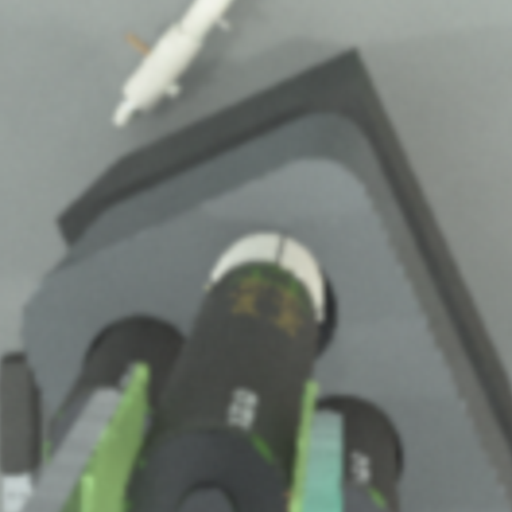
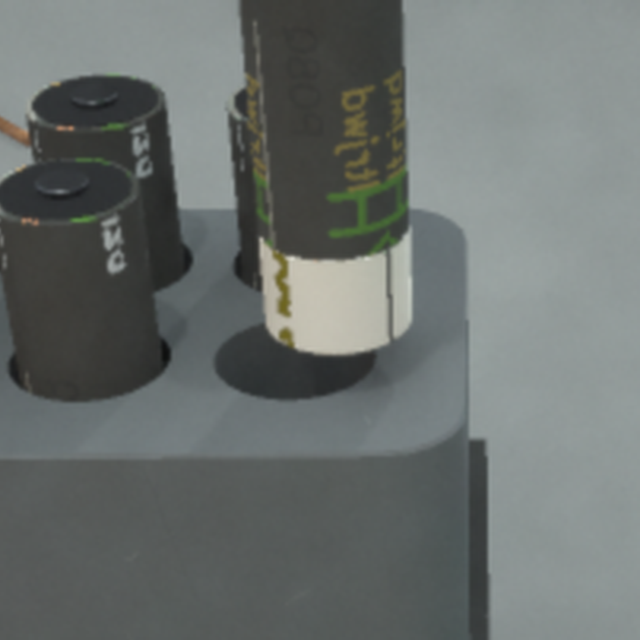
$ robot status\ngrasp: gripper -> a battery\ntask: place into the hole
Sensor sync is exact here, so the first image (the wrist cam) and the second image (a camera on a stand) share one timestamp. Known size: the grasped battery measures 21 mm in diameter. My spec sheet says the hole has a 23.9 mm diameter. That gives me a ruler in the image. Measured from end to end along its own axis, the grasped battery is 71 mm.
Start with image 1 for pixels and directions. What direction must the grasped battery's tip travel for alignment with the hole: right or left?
right
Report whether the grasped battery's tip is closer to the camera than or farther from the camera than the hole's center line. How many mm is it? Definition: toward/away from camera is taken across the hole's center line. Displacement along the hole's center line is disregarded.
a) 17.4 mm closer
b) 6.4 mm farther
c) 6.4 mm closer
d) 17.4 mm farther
c
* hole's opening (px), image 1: [278, 312]
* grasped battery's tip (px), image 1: [267, 289]
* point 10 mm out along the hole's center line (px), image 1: [273, 333]
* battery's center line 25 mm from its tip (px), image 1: [252, 346]
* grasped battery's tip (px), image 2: [339, 319]
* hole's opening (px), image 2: [295, 358]
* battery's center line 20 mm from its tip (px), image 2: [331, 188]
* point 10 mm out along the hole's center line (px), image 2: [290, 296]
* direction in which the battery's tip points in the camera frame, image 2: [0.01, 0.75, 0.66]
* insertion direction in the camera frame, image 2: [0.01, 0.75, 0.66]
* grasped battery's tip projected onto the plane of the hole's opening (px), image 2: [341, 363]
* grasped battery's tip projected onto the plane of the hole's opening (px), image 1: [271, 276]
